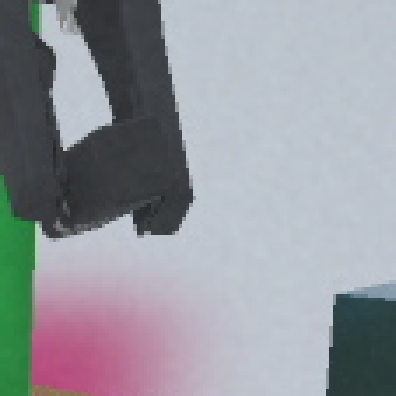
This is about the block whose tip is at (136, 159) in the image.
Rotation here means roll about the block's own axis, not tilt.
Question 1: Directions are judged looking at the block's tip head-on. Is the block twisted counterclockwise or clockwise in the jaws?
Counterclockwise
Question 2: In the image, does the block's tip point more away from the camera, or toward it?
Toward
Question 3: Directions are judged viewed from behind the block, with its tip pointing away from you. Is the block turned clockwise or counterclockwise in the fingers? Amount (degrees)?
Clockwise, 20°
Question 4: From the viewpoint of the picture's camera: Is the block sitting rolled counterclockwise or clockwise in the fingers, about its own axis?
Counterclockwise
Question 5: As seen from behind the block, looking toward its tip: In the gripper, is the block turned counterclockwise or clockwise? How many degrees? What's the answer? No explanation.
Clockwise, 20°
